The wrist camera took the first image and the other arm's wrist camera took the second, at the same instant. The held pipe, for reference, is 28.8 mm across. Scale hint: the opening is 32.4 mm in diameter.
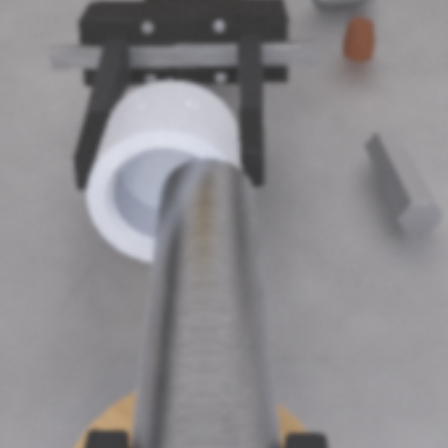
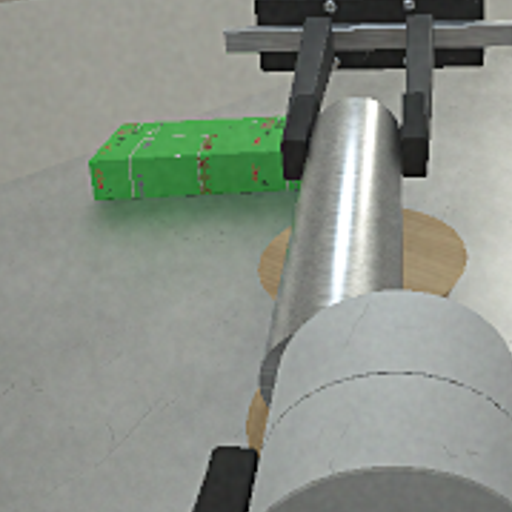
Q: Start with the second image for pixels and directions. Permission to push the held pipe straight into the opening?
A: No. Move the held pipe 13 mm right. Then slide it straight in.

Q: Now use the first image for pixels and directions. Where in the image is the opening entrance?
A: (164, 199)

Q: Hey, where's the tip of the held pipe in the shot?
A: (207, 198)

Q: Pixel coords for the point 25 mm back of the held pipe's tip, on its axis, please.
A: (206, 252)

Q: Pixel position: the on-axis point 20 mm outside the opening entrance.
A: (159, 241)

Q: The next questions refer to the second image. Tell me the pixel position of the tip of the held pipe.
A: (332, 383)

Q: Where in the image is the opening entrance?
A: (397, 387)

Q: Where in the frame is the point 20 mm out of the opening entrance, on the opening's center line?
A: (398, 313)

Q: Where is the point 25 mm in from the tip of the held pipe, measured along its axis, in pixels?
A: (341, 294)

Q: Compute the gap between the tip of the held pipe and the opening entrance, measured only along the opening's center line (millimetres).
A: 0

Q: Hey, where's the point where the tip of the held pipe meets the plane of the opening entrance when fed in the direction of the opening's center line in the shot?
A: (331, 385)

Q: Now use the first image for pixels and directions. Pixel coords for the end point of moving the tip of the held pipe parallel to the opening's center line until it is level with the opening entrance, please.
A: (207, 197)
